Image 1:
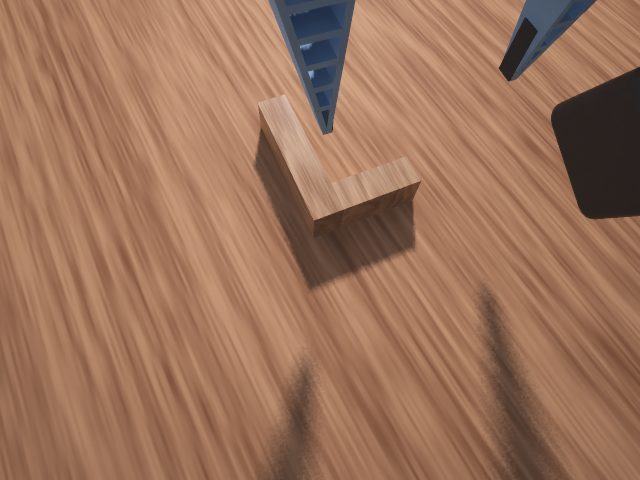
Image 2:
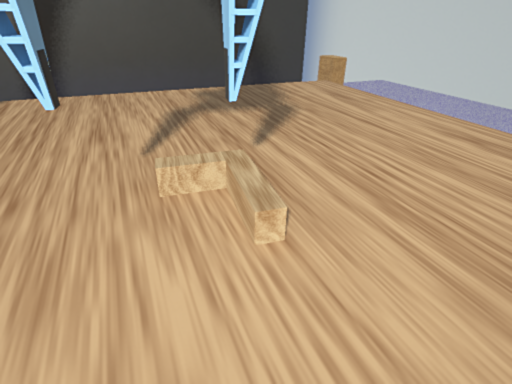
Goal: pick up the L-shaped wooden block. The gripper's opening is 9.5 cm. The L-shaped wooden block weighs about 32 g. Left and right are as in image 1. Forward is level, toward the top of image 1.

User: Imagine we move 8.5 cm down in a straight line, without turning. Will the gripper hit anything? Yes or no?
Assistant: Yes
